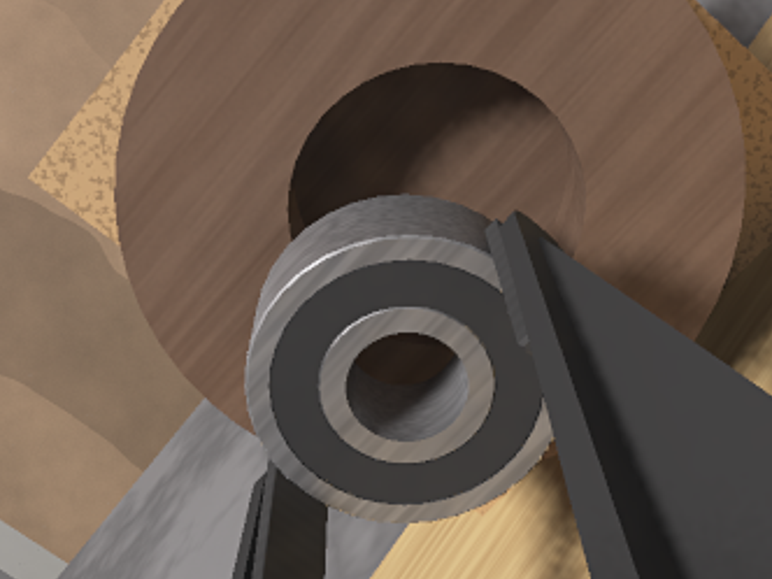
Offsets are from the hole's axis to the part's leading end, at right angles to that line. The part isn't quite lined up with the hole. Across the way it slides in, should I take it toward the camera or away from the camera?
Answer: toward
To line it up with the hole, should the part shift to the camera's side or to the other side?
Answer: the camera's side
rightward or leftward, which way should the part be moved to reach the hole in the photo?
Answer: rightward
